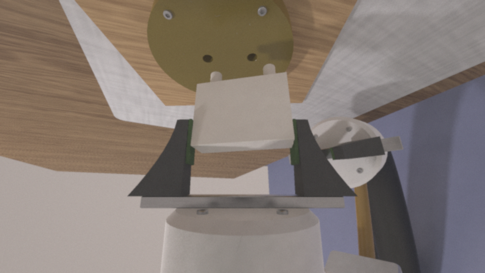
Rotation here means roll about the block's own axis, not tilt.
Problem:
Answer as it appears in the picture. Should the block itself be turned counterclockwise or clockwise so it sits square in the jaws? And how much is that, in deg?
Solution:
clockwise, 11°
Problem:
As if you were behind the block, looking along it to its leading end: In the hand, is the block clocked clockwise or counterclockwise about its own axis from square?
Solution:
counterclockwise
